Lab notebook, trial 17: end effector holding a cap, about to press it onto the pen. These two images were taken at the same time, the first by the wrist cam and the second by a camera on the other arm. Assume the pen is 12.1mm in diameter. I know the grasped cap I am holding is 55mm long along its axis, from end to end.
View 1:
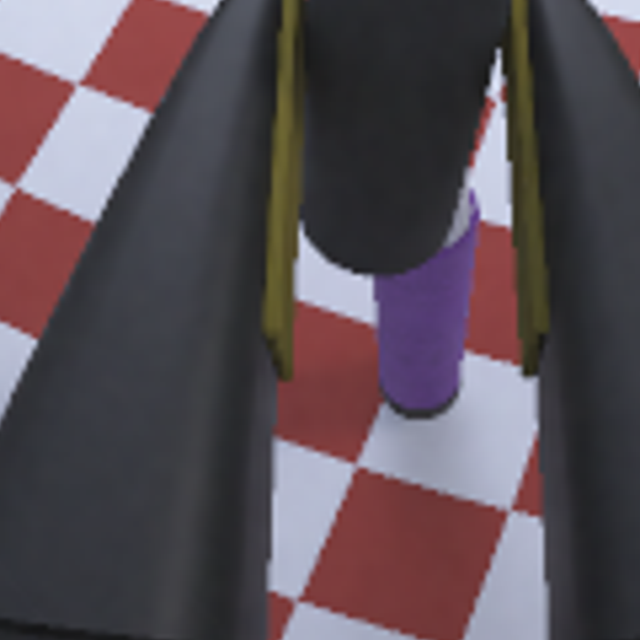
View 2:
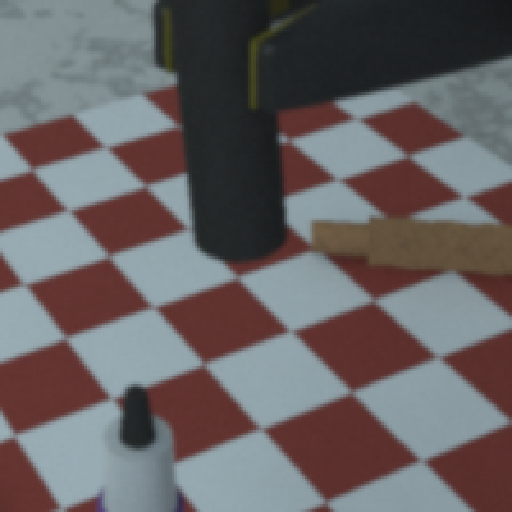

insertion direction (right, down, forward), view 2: [0.06, 0.90, 0.43]
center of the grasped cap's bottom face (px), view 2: (240, 237)
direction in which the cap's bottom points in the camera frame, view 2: [0.13, 0.91, 0.39]
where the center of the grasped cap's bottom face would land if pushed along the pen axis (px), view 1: (380, 286)
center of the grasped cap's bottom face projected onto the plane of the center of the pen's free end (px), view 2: (240, 344)
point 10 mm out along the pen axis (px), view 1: (426, 91)
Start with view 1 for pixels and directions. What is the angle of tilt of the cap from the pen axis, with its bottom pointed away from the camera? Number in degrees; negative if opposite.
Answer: -1
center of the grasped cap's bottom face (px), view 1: (375, 209)
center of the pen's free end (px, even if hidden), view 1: (425, 133)
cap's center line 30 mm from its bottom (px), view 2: (224, 65)
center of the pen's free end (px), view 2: (135, 392)
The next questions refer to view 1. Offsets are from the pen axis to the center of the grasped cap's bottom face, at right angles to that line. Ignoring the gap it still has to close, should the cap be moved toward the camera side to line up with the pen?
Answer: No
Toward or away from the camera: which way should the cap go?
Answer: Away from the camera
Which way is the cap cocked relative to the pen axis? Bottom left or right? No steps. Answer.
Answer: left
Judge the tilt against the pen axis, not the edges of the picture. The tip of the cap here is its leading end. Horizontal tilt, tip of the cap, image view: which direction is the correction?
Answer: Right
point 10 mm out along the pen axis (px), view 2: (133, 341)
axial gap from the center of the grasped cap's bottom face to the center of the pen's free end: 21.2 mm
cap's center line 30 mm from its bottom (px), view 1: (401, 42)
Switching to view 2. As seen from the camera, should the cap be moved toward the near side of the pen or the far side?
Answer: near
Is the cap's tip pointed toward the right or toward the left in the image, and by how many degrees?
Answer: Toward the right, 5°
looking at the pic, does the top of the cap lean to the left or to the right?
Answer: left
